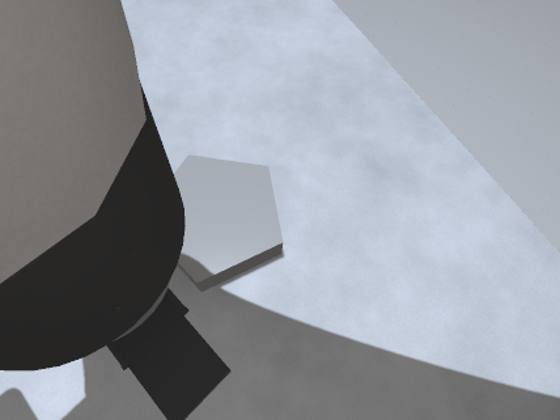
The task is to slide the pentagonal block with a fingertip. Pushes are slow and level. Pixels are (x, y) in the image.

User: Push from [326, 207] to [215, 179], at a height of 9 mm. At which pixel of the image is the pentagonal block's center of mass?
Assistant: [217, 216]

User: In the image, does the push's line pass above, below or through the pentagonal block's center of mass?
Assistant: Above it

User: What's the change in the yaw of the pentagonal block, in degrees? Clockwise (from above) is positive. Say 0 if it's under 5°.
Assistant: -45
